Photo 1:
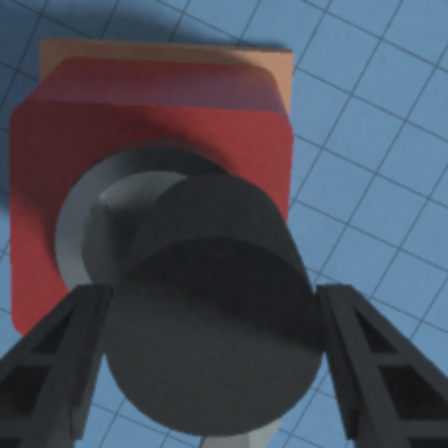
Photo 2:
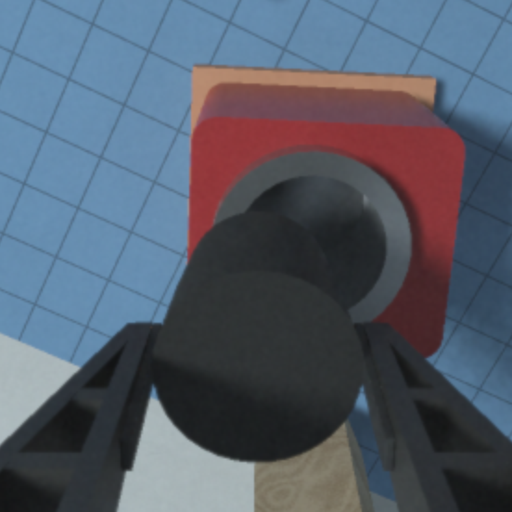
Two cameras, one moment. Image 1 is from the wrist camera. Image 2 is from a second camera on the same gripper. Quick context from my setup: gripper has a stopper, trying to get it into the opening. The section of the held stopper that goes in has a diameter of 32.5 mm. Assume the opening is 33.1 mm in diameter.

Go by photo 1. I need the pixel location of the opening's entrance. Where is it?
[159, 246]
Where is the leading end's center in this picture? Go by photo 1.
[214, 243]
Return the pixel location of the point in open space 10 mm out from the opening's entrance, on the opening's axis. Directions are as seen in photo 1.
[156, 266]
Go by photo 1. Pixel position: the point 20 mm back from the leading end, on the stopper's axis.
[214, 286]
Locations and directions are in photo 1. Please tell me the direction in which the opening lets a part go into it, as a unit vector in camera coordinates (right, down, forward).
[0.00, -0.26, 0.97]
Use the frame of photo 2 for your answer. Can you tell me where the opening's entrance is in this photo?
[310, 249]
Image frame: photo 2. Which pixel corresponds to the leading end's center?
[257, 278]
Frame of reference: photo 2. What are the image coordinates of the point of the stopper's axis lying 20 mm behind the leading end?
[257, 319]
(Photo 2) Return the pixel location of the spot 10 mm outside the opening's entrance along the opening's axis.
[313, 265]
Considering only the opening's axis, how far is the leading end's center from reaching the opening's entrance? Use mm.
7.4 mm
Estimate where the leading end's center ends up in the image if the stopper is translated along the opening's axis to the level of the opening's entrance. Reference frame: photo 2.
[257, 265]
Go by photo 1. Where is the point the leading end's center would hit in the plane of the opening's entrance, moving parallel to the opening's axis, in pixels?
[214, 229]
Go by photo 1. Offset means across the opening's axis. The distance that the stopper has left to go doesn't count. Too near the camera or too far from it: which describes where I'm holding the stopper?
Too near the camera.
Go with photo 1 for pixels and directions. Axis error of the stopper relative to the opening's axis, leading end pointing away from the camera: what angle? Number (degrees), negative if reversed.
0
